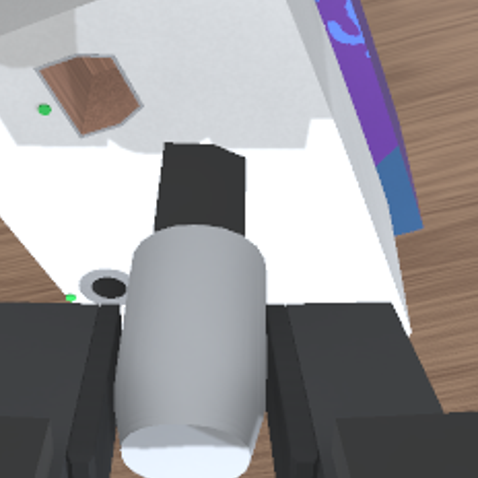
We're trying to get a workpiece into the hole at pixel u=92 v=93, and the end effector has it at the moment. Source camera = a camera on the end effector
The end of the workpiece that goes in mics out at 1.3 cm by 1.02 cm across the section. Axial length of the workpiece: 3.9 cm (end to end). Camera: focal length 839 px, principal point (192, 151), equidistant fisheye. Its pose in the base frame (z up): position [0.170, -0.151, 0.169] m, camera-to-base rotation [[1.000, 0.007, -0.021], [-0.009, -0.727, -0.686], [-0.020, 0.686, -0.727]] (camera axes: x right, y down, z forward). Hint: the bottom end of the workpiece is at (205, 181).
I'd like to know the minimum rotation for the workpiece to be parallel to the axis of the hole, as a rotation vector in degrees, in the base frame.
[2, 2, 0]
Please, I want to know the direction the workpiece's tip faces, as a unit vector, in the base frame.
[0.04, -0.03, -1.00]
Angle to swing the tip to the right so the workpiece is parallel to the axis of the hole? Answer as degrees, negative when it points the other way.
-2
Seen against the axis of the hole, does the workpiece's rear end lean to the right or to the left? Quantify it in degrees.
2° left
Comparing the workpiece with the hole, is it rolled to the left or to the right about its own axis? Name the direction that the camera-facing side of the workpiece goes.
Right
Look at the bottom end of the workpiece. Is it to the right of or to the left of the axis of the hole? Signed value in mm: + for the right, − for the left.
16.4
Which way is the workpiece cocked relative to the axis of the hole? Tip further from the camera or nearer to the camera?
Further
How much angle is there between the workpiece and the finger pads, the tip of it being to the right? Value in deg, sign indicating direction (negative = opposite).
3
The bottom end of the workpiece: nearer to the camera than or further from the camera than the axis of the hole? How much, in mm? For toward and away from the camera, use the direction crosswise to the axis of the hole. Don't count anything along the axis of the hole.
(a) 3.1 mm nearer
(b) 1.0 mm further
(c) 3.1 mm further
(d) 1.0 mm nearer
a
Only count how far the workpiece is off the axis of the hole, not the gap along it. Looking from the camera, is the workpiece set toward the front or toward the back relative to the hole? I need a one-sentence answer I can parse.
It is set toward the front.
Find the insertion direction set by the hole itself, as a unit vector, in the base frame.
[0.00, 0.00, -1.00]
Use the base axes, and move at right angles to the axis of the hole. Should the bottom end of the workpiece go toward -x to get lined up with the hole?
Yes
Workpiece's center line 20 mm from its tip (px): (196, 303)
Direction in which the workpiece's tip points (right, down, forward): [0.06, -0.66, 0.75]
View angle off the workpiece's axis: 43°
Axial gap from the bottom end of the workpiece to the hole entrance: 19.2 mm
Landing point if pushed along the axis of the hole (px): (206, 87)
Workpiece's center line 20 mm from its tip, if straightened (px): (203, 307)
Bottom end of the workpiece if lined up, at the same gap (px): (77, 186)
